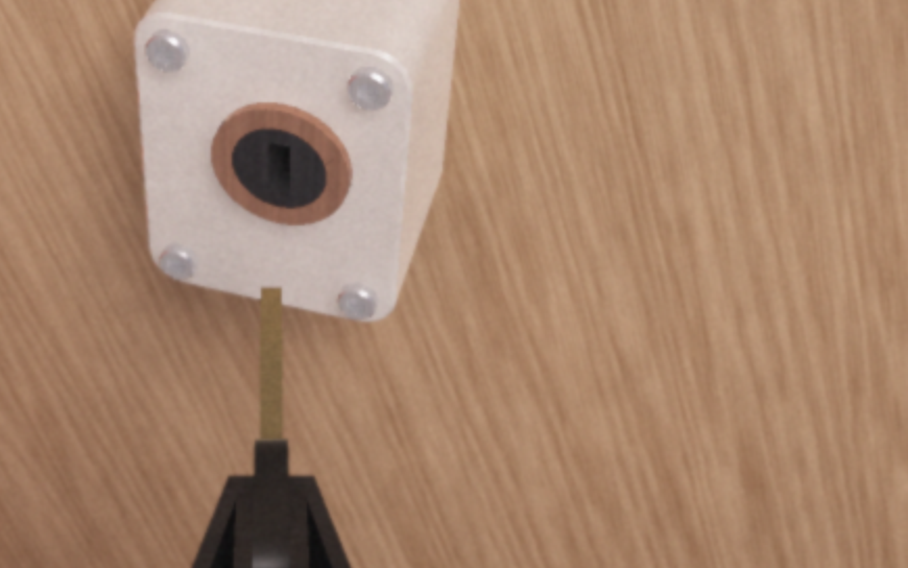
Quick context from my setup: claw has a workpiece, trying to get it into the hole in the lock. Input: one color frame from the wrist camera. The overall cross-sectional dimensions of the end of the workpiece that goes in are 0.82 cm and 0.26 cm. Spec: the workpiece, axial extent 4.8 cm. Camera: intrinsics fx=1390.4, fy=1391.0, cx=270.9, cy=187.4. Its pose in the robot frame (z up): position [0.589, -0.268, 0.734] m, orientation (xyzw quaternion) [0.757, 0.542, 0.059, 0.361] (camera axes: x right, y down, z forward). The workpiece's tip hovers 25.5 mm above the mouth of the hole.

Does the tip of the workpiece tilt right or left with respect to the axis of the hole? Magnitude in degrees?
17 degrees left

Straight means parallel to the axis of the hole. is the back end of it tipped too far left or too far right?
right

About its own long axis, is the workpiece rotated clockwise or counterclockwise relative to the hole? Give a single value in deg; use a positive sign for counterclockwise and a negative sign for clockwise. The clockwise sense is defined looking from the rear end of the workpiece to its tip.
0

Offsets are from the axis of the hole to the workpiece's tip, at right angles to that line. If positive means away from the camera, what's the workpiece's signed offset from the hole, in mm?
-3.1 mm

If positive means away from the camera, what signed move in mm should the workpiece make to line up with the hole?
+3.1 mm

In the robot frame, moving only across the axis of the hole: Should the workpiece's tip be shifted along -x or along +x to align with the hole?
-x

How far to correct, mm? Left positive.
6.3 mm

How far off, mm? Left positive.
-6.3 mm

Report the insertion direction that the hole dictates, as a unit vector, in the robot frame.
[0.00, 0.00, -1.00]

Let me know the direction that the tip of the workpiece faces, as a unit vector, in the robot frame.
[-0.14, -0.27, -0.95]
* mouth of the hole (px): x=278, y=169
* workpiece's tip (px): x=271, y=294
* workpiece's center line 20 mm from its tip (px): x=271, y=415
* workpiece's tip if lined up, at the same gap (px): x=219, y=287
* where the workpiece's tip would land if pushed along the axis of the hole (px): x=326, y=173
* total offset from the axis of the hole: 7.0 mm
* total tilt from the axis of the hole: 18 degrees
